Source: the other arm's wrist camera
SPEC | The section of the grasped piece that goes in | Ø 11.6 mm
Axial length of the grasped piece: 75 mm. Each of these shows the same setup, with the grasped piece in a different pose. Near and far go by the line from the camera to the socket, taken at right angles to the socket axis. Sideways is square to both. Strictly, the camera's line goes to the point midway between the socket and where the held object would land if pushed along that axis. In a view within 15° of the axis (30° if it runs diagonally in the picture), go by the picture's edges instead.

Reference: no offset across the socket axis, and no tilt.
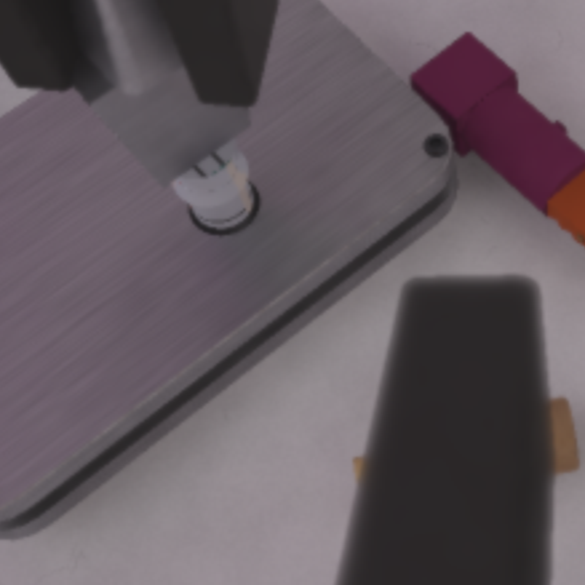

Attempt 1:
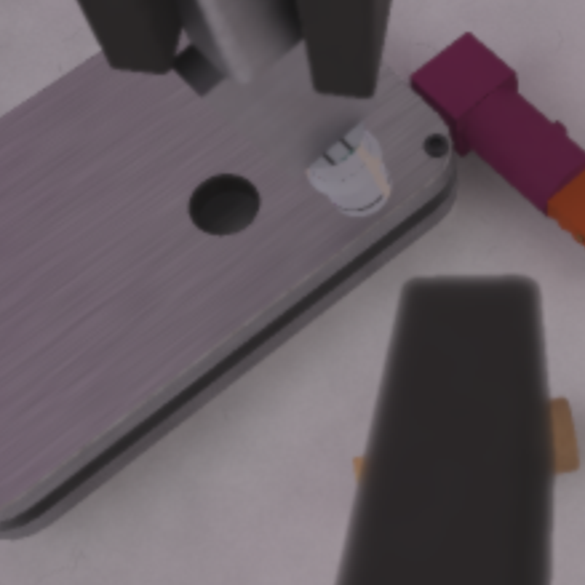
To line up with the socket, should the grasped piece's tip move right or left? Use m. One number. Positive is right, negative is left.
-0.0250
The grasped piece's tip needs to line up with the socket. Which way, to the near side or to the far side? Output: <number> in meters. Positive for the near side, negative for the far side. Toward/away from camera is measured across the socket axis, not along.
-0.0128
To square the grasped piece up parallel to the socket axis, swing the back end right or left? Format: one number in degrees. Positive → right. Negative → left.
10
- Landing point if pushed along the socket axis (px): (369,216)
